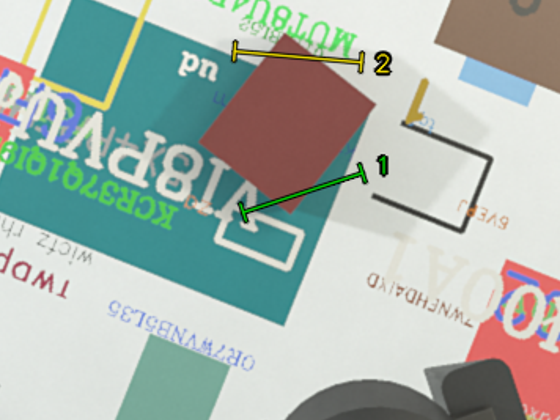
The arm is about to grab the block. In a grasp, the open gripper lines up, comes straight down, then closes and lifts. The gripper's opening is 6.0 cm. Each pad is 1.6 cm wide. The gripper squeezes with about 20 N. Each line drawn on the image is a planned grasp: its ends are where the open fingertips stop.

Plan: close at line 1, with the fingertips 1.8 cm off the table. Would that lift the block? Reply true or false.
false
